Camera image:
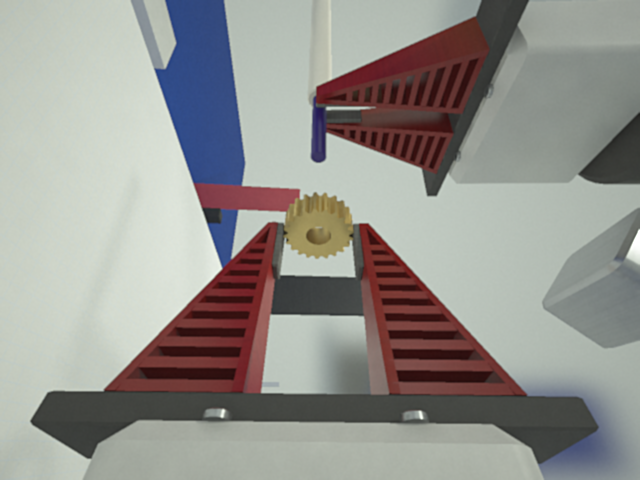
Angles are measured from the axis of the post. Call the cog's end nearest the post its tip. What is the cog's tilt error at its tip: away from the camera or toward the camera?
The tip is off by 14° away from the camera.
